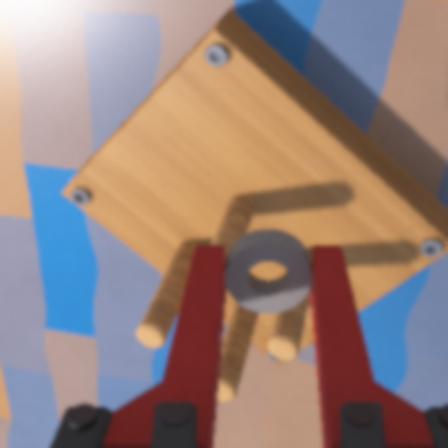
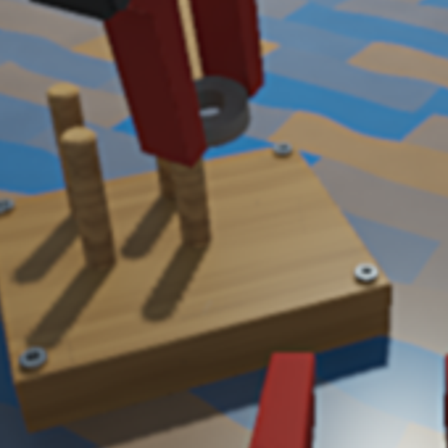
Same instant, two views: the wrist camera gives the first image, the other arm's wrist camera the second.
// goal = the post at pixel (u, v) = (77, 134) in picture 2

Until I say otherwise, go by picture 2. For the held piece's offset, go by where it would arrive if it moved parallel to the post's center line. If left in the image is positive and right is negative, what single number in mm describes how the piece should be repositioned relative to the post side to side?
+31.9 mm
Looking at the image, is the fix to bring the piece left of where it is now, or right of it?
The fix is to bring it left.
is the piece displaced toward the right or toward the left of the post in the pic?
toward the right
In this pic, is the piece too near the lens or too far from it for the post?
Too near
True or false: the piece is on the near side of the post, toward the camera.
True
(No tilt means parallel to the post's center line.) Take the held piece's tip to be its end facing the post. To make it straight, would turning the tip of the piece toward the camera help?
Yes
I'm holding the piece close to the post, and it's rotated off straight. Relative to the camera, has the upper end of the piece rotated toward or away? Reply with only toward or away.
toward
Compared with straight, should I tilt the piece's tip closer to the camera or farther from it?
Closer to the camera.
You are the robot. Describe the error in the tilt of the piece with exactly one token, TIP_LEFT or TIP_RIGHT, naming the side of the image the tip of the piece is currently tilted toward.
TIP_RIGHT
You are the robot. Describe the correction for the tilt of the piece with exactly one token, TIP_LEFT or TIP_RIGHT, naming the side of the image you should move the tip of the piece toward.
TIP_LEFT
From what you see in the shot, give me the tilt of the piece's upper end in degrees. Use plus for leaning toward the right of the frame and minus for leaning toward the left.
-4°
